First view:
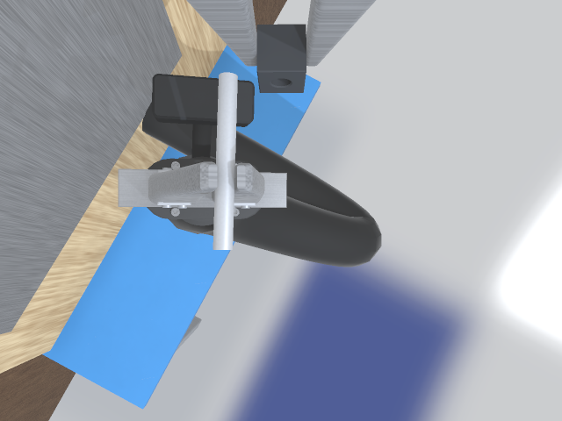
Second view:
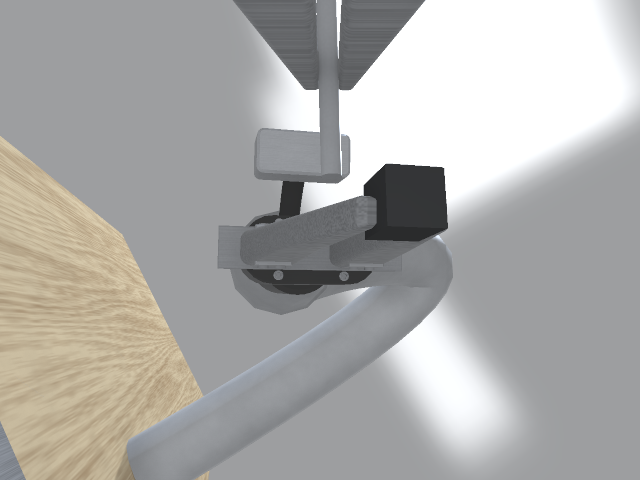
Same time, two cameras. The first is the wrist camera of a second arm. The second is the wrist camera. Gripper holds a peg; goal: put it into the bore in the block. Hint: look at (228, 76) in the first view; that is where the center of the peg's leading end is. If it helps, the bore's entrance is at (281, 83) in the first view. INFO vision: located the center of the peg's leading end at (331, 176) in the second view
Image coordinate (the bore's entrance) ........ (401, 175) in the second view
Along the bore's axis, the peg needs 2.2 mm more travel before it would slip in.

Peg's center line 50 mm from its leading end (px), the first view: (223, 235)
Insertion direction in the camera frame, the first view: [0.00, -0.99, 0.12]
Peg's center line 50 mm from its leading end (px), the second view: (326, 14)
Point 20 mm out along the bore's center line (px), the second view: (397, 106)
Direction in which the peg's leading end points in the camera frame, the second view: [0.03, 0.99, -0.16]
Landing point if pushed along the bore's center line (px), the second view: (331, 183)
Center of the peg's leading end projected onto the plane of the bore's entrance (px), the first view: (228, 69)

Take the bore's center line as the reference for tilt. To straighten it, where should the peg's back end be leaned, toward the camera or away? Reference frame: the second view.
It should be leaned away from the camera.

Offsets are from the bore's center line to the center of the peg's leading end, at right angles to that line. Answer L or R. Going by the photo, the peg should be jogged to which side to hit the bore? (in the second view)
R

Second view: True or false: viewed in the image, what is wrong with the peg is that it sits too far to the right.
False

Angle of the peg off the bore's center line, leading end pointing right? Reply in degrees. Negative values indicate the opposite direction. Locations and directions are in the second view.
1

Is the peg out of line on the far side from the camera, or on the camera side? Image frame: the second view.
On the far side from the camera, 5 mm.
